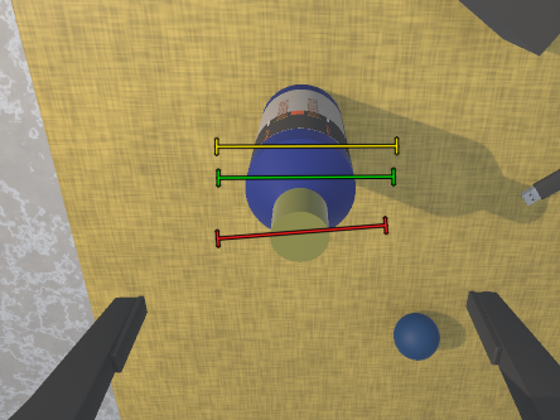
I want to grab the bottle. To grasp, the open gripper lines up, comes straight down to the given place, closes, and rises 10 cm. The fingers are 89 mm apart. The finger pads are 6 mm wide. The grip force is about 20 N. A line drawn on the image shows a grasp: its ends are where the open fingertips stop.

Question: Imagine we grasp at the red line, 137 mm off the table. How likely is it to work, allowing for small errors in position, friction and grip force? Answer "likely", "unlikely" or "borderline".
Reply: unlikely
